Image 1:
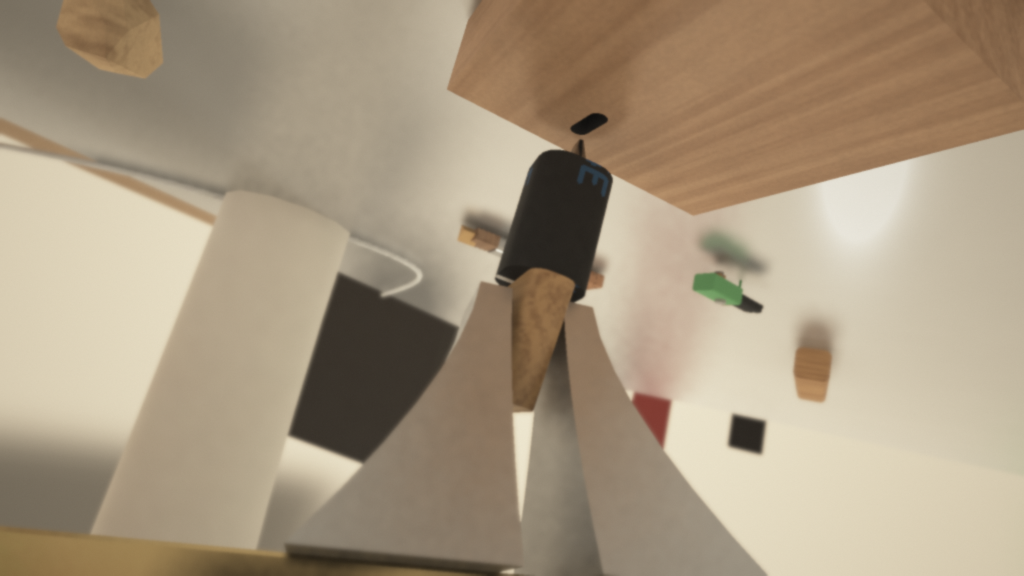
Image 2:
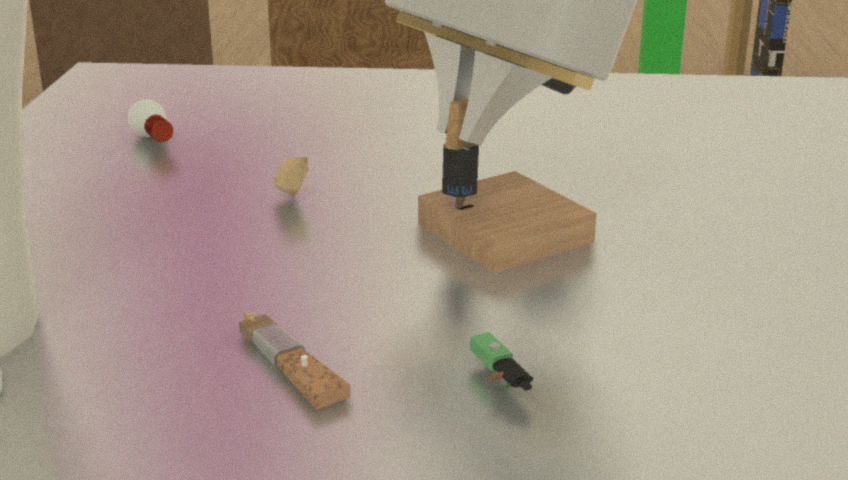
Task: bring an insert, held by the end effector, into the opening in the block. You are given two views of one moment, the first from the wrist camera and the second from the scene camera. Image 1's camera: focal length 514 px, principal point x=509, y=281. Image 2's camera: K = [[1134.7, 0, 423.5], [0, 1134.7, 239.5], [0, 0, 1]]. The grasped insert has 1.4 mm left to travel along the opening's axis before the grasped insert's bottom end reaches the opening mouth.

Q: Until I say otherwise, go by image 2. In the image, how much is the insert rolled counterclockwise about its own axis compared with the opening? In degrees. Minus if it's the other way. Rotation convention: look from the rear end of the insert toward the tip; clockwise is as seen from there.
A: 11
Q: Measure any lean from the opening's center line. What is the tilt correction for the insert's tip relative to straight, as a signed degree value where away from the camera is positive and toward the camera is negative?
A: +7°
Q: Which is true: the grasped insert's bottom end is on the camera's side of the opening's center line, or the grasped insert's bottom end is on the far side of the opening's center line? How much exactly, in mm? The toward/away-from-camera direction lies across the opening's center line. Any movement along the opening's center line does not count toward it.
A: 4.5 mm to the camera's side
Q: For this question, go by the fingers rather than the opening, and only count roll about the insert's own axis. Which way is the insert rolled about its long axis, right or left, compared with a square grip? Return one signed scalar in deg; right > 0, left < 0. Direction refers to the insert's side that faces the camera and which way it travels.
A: -1
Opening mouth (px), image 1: x=588, y=124
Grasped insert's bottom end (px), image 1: x=578, y=144
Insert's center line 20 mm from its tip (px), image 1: x=554, y=231
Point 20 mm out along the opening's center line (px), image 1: x=565, y=221
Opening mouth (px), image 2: x=465, y=207
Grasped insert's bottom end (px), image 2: x=458, y=208
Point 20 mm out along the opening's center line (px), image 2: x=466, y=169
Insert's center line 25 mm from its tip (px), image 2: x=460, y=158
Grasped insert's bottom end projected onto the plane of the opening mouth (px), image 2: x=458, y=210
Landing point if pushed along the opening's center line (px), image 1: x=580, y=137
